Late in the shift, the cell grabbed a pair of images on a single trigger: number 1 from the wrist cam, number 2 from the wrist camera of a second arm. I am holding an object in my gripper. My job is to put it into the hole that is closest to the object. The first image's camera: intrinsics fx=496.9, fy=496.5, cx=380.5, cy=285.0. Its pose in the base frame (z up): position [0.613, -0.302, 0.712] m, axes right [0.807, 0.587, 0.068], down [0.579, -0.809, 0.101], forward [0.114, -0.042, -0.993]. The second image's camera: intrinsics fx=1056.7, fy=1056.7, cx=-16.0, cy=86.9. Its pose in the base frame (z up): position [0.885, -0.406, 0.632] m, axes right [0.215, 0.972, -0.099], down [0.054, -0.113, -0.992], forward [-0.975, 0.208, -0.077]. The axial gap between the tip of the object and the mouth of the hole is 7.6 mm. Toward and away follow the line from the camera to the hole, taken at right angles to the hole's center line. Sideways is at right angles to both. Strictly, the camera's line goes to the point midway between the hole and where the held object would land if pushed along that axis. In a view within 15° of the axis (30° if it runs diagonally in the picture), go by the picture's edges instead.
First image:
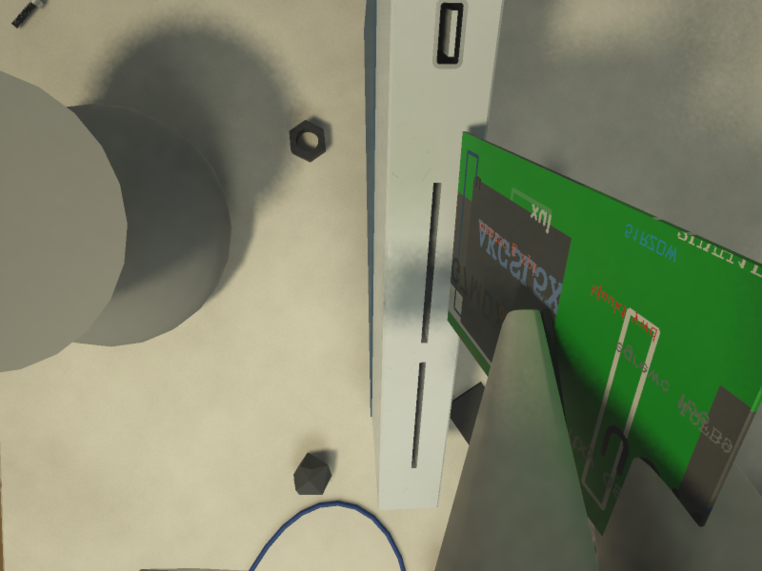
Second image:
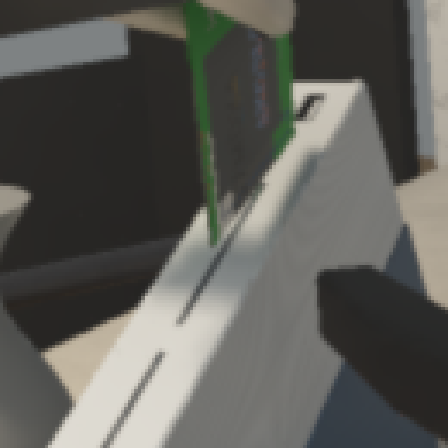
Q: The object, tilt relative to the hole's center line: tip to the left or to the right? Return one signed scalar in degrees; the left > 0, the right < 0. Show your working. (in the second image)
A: Tip at (255, 188)
30 mm back along its center line: (247, 86)
If it were straight, that would be at (222, 91)
The difference has a component of 24.9 px to the right
At about 4.17 px/mm, that's 24.9 / 4.17 = 6.0 mm
Its rear end leans asin(6.0 / 30) = 12° that way, so its tip points to the left
So: 12
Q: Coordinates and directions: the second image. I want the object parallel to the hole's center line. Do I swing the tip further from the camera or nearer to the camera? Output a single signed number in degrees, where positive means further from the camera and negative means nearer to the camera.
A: -2
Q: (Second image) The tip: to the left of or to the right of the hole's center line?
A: right
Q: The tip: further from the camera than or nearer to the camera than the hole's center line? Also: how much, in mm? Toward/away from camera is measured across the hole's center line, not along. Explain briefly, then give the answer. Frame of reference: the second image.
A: The second image: tip at (255, 188), hole at (223, 249)
The first image: tip at (455, 234), hole at (430, 270)
Let g be the gap along the axis, d the offset away from the second image's camera, and s the offset to the right in the second image
s ≈ 12.8 mm
In the second image it looks 12.1 mm out along the axis: 0.8 g + 0.6 d - 0.02 s = 12.1
In the first image it looks -7.6 mm out along the axis: 0.53 g - 0.81 d - 0.24 s = -7.6
Solving: g = 7.5 mm, d = 10.5 mm
So: further, 10.5 mm
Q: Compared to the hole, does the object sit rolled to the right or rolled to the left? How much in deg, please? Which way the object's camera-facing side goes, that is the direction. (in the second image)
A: 0 degrees
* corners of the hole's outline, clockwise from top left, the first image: (433, 183), (441, 183), (427, 342), (420, 342)
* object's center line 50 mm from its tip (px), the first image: (557, 330)
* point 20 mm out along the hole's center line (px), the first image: (441, 309)
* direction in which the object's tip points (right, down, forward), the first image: [-0.25, -0.44, 0.86]
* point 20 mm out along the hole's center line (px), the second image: (200, 187)
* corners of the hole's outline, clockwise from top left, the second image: (259, 183), (267, 183), (182, 325), (174, 324)
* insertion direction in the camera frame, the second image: [0.38, 0.83, 0.40]
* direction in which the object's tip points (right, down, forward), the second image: [0.19, 0.87, 0.46]
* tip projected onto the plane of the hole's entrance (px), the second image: (263, 211)
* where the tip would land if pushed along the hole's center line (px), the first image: (450, 222)
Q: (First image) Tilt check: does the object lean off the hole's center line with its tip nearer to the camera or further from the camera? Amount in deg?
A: further, 1 degree
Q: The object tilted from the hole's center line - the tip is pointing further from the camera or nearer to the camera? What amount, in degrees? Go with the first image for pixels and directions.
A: further, 1 degree
